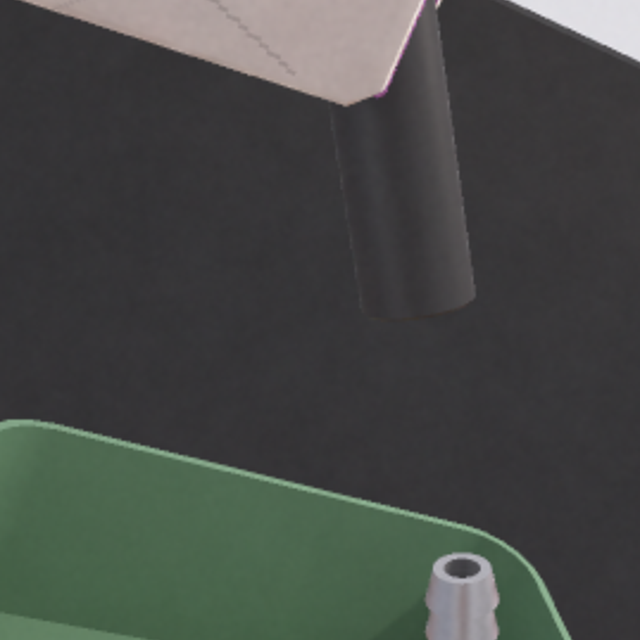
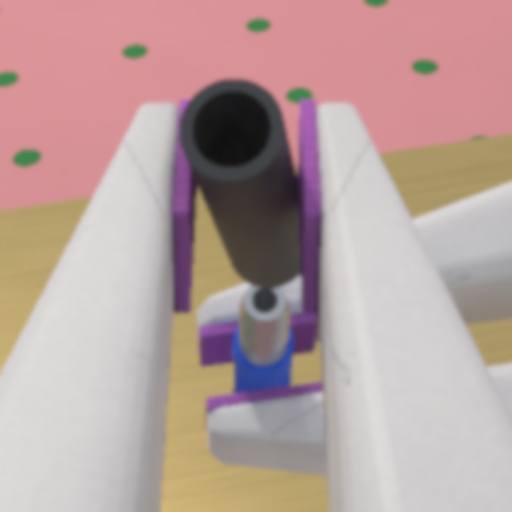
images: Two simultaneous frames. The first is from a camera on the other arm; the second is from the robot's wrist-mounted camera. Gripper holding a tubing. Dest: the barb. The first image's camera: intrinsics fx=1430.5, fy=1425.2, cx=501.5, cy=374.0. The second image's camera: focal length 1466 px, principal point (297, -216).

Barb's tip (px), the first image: (462, 568)
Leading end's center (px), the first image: (418, 305)
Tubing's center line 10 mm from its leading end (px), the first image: (401, 185)
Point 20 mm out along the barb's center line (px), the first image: (463, 361)
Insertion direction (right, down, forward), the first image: [-0.02, 0.92, 0.40]
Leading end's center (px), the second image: (269, 246)
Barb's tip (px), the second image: (264, 300)
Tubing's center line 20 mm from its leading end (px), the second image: (252, 193)
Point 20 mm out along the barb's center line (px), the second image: (267, 233)
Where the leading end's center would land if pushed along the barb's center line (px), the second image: (266, 329)
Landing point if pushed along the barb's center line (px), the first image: (421, 566)

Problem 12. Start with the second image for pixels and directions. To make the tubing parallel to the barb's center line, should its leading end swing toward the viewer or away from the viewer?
Toward

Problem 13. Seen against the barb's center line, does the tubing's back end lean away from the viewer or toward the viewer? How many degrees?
9 degrees toward

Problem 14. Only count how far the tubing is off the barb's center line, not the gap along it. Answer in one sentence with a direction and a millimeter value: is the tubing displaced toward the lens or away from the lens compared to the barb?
It is displaced 3.7 mm toward the lens.

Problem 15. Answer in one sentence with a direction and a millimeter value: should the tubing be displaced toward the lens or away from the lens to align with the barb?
It should be displaced 3.7 mm away from the lens.
